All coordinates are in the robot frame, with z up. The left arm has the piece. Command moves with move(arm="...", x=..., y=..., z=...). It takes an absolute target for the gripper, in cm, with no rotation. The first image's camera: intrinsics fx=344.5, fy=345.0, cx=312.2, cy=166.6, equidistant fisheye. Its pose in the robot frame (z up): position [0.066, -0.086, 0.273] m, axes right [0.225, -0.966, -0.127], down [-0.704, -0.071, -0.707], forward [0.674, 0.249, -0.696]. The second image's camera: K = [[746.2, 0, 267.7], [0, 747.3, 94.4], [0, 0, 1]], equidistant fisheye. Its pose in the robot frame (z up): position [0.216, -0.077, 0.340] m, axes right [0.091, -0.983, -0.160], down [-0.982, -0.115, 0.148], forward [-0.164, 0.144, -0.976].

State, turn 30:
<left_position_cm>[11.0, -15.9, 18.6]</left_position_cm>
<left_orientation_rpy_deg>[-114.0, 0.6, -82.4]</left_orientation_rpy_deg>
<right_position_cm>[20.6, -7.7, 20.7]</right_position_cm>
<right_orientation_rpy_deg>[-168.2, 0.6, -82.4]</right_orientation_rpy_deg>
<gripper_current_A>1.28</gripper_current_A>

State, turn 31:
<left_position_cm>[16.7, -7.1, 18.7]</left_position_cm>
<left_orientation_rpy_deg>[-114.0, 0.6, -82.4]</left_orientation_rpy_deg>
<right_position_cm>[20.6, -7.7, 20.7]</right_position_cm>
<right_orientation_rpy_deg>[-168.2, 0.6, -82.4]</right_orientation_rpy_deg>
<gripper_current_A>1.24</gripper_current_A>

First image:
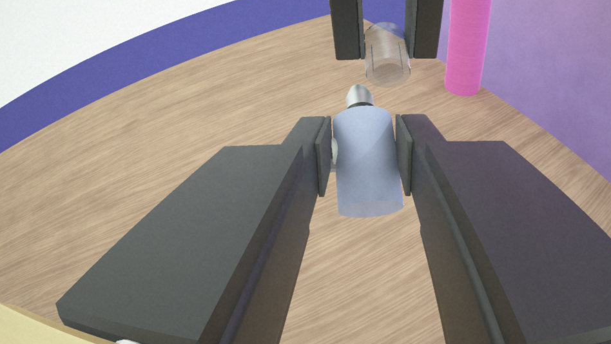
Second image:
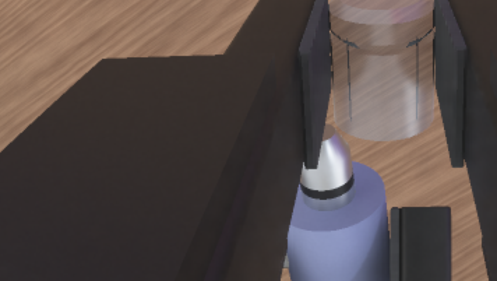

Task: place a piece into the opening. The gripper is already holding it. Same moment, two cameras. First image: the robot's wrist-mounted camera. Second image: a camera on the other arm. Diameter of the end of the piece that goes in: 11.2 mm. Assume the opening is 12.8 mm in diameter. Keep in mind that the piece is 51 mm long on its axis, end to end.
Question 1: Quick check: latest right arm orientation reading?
[-168.2, 0.6, -82.4]

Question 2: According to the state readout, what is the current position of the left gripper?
[16.7, -7.1, 18.7]

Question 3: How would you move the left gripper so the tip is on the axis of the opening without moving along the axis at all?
move(arm="left", x=16.8, y=-8.4, z=19.0)

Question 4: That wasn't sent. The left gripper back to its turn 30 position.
move(arm="left", x=11.0, y=-15.9, z=18.6)
